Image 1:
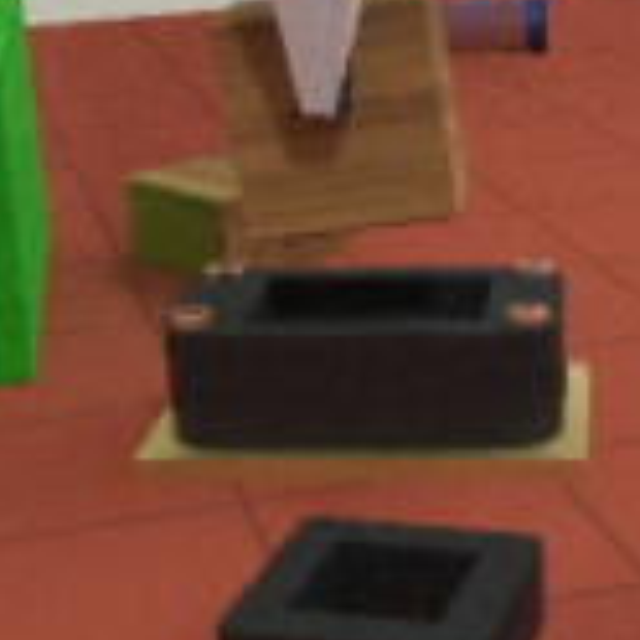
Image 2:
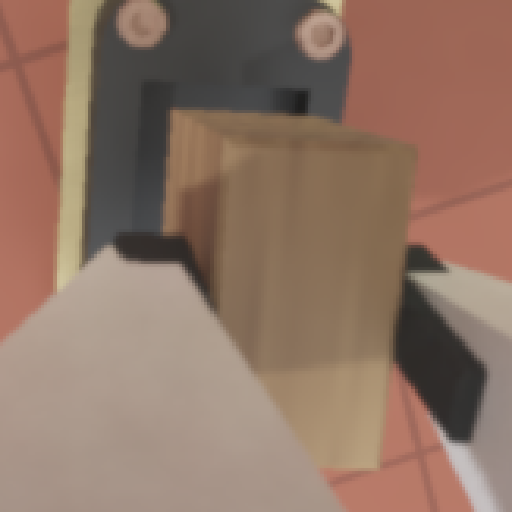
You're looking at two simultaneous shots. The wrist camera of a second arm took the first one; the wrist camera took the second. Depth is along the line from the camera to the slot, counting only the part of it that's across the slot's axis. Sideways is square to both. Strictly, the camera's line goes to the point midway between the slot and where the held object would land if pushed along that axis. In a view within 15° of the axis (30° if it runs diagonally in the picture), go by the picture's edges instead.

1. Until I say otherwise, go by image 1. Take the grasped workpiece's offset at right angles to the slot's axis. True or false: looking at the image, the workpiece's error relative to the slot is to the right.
False
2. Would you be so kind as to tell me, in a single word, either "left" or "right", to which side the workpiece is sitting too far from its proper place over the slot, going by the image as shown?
left
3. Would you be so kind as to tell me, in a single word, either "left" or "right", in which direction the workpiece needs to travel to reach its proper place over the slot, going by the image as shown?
right
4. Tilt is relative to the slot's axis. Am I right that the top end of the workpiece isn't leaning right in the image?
Yes
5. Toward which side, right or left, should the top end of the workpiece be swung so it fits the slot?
right
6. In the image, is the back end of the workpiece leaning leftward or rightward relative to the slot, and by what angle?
Leftward, 6.6°
